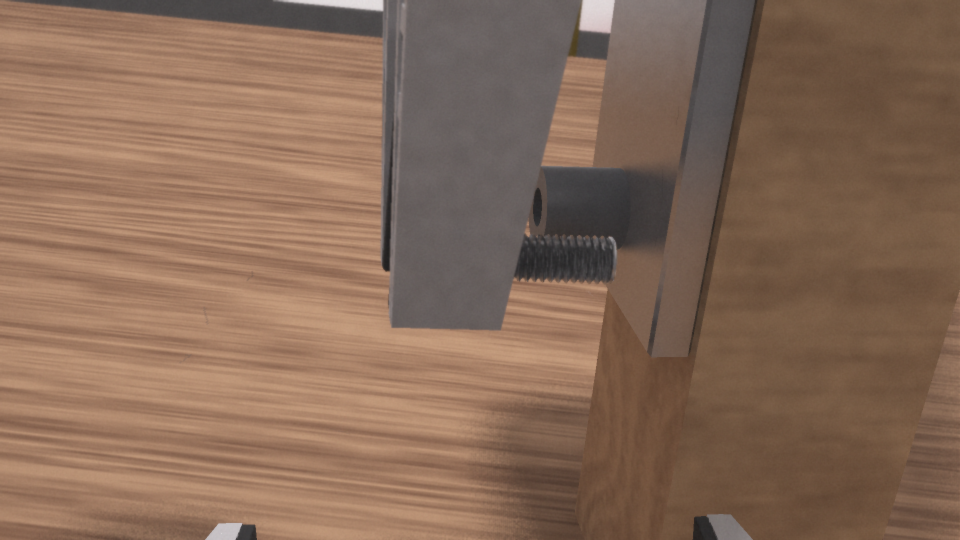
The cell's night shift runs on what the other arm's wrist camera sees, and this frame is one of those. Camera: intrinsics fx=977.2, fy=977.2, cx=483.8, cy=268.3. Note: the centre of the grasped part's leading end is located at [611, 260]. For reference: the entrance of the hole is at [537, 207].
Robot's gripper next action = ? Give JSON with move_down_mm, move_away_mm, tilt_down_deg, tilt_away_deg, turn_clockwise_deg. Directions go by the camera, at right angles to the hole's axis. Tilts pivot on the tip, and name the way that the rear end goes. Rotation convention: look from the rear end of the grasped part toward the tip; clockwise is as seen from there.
{"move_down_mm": -7.3, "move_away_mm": 41.6, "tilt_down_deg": 1, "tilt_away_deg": -3, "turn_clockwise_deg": 0}
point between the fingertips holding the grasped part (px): [436, 290]
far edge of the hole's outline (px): [533, 207]
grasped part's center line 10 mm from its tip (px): [530, 257]
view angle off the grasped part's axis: 75 degrees
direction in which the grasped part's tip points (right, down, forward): [0.99, 0.03, 0.13]
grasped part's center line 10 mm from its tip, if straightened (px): [531, 259]
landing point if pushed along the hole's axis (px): [613, 260]
